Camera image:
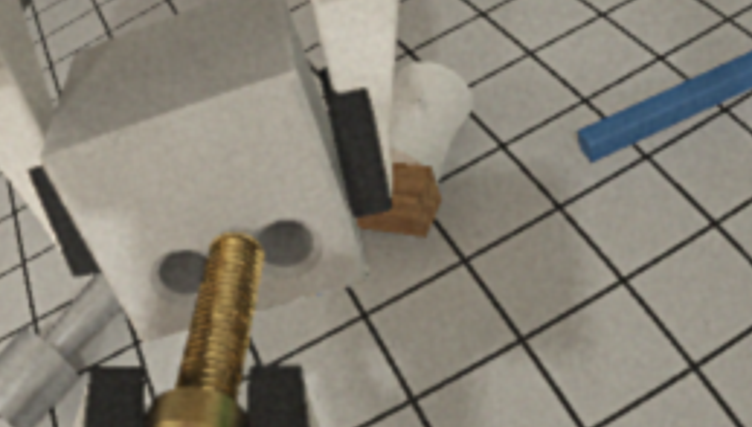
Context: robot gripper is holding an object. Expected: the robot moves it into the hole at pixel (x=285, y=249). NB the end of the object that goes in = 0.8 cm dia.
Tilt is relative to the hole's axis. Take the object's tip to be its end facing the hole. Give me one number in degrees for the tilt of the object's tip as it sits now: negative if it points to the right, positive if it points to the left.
-9°
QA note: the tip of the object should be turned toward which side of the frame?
Left
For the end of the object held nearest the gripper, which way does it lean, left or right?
left
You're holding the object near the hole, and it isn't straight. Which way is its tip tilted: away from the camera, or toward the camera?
toward
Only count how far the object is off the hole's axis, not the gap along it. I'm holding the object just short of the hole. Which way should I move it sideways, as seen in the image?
Right.
